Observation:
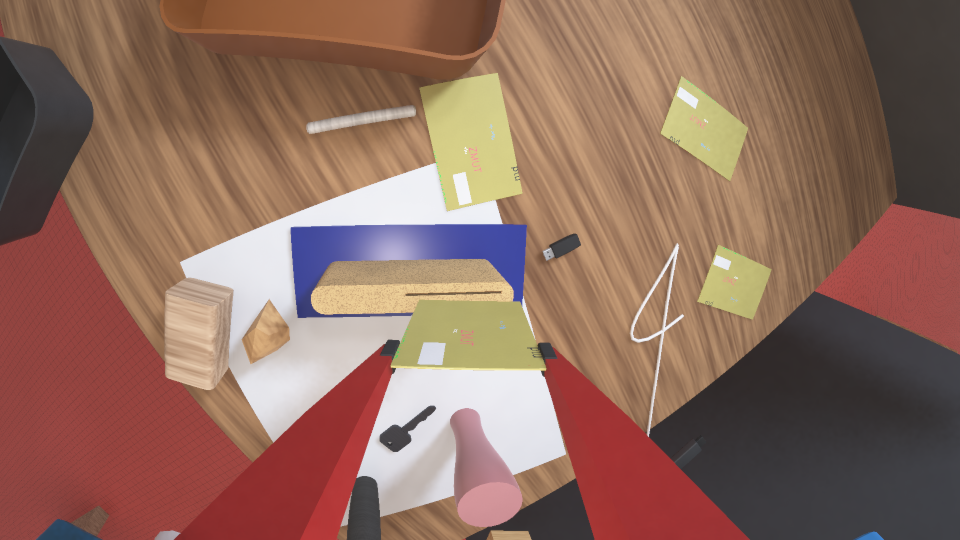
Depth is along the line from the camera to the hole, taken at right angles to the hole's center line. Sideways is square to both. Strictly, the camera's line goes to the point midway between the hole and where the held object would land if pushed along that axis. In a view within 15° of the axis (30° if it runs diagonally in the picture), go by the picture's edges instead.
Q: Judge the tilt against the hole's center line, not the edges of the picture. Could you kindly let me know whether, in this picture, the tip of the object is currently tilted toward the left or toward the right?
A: The tip is tilted toward the right.

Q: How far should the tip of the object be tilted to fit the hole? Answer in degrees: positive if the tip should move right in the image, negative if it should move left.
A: -8°

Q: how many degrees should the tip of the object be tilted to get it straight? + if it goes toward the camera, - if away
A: +7°

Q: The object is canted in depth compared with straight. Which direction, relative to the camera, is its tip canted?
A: Away from the camera

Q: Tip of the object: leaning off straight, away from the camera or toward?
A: Away

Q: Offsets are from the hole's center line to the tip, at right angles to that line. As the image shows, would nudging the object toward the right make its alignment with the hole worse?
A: Yes

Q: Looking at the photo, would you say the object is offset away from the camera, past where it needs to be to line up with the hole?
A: Yes
